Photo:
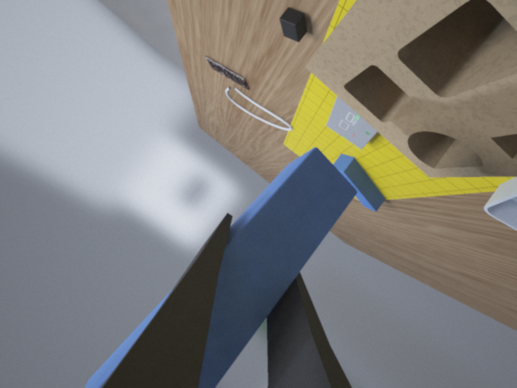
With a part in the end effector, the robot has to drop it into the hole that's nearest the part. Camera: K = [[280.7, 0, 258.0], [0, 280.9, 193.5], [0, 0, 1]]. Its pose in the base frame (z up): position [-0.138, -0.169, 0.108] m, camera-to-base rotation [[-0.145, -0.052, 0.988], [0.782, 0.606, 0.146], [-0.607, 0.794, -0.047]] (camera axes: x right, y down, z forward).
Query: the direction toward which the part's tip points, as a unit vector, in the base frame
[0.33, 0.14, -0.93]
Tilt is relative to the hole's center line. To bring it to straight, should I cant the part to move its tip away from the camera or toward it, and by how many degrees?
Tip toward the camera, 21°
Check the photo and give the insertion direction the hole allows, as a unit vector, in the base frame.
[0.00, 0.00, -1.00]
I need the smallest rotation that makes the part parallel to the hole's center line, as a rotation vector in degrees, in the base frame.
[-8, 19, 0]
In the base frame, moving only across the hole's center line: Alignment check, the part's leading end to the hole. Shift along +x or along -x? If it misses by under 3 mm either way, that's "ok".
ok
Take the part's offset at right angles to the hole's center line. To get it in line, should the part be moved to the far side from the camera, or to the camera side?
To the far side from the camera, 2 mm.
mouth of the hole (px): x=379, y=97
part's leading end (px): x=320, y=176
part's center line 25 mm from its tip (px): x=290, y=213
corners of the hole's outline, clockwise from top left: x=341, y=86, x=373, y=62, x=423, y=109, x=383, y=123
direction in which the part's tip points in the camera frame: [0.63, -0.67, 0.39]
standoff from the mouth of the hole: 50 mm
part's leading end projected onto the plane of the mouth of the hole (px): x=381, y=95
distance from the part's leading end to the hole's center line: 2 mm
